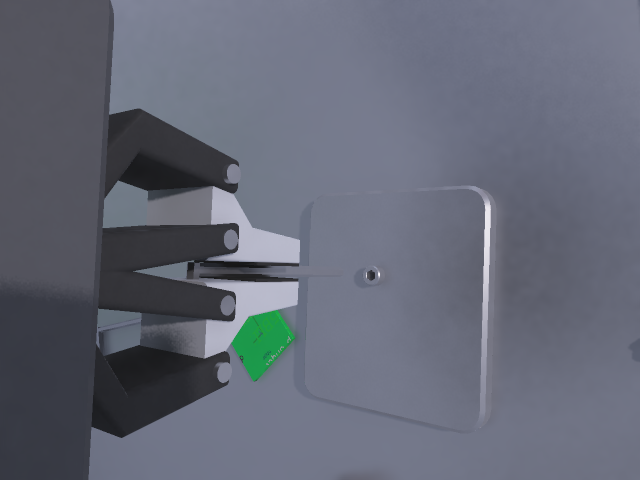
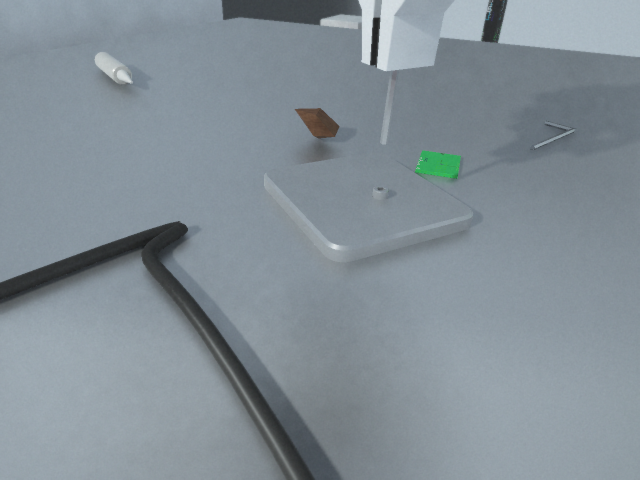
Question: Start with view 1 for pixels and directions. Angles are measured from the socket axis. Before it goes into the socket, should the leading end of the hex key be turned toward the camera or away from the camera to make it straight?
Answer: away

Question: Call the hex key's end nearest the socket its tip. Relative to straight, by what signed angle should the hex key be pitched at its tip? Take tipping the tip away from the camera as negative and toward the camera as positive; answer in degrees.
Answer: -3°

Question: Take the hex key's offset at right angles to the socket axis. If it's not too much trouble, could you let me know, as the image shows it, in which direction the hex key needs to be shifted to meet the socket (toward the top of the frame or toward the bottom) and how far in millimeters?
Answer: Toward the bottom of the frame, 1 mm

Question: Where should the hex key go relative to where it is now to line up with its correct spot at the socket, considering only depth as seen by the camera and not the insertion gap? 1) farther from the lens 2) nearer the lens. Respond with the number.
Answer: 1
